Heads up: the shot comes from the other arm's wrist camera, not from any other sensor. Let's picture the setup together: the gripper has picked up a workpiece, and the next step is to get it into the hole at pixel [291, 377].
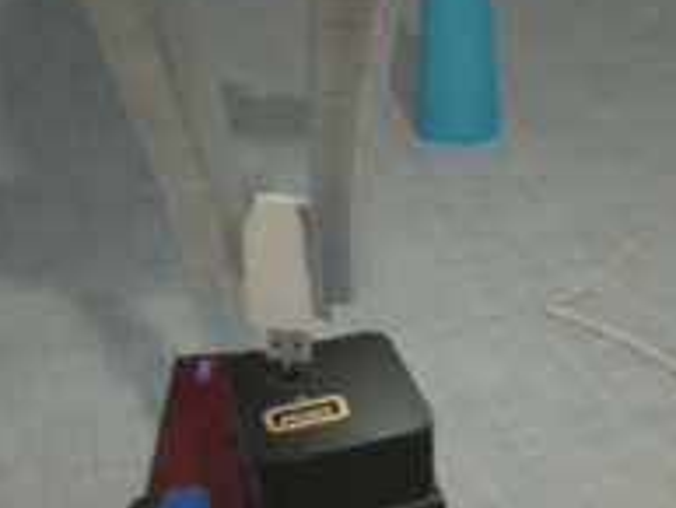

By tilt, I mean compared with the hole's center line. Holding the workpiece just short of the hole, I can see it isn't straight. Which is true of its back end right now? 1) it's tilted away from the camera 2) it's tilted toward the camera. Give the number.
1
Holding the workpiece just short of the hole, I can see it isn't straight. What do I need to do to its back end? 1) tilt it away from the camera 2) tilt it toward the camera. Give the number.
2
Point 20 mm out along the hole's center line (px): (280, 288)
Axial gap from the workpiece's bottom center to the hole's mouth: 9.8 mm
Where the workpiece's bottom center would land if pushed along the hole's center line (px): (295, 402)
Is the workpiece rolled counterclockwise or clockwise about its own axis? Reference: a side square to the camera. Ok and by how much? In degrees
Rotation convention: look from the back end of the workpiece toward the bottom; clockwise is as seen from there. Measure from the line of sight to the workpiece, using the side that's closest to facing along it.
Can't tell exactly from this view: probably between 42 degrees clockwise and 7 degrees clockwise. A closer look or another angle would help.
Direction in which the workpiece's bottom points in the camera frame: [-0.08, 0.90, 0.43]
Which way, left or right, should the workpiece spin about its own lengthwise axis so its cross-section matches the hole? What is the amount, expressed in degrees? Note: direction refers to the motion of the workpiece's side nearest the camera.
Hard to tell from this view: probably between 12 degrees right and 47 degrees right. A closer look or another angle would help.
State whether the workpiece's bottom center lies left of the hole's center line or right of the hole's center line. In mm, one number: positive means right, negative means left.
0.1
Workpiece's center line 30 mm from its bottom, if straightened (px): (271, 209)
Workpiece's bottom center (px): (289, 358)
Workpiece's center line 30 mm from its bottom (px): (285, 201)
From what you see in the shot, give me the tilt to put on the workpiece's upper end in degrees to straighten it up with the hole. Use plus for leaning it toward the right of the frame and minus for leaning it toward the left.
-5°
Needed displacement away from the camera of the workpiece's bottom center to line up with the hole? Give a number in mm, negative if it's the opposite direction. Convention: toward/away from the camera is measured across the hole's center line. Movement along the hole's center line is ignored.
8.3
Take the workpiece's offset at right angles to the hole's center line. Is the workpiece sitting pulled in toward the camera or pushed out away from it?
Pulled in toward the camera, 8.3 mm.
